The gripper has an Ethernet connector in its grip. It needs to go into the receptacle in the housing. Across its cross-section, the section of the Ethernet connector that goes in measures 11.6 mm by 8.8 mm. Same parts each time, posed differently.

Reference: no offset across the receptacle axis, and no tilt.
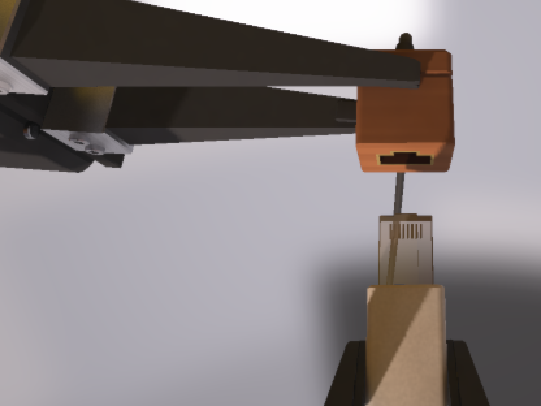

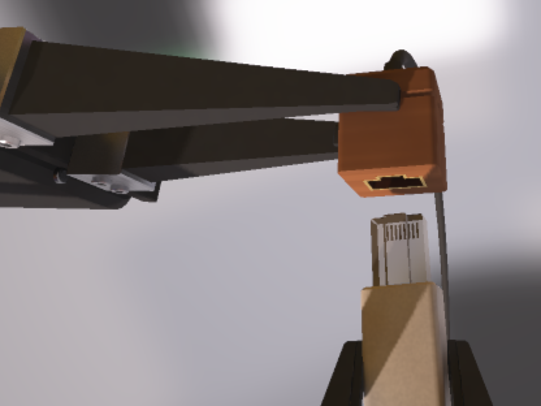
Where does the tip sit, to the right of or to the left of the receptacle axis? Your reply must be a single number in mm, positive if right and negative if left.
1
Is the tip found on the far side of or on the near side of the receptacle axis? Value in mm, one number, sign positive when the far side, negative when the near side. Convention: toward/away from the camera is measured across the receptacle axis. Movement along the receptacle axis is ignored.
3
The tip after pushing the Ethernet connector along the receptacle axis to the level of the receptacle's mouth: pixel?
(398, 186)
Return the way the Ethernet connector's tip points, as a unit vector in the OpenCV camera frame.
[-0.06, -0.92, 0.38]

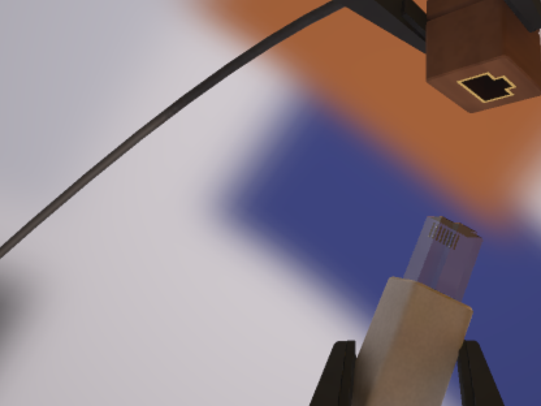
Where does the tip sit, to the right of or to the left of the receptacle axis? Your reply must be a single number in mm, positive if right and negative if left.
-8
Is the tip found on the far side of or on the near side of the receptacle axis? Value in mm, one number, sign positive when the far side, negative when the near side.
5
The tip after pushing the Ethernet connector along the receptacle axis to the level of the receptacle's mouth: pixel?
(453, 98)
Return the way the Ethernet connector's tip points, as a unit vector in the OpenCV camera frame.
[0.37, -0.87, 0.33]

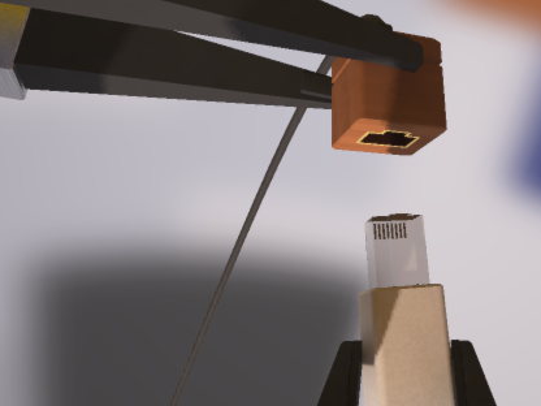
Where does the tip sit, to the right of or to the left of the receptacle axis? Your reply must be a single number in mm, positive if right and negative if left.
1
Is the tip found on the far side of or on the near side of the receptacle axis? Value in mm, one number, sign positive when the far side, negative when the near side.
-1
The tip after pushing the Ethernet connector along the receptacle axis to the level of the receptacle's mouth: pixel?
(390, 137)
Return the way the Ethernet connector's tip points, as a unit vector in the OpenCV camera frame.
[-0.09, -0.94, 0.32]

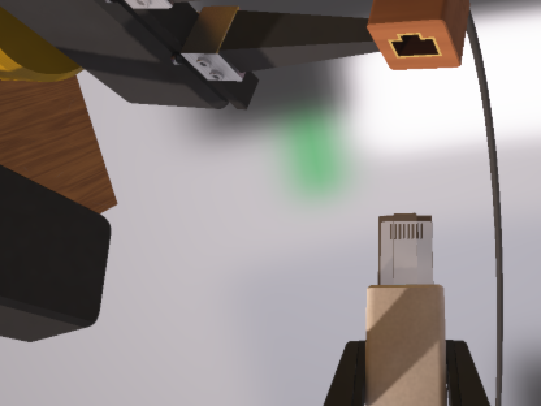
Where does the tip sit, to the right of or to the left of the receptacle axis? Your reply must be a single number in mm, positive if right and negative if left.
5
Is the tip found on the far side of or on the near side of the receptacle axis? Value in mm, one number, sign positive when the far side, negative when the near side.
-6
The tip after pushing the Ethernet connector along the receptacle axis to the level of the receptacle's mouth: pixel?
(436, 38)
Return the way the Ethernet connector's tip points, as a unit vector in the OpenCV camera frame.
[0.00, -0.93, 0.36]
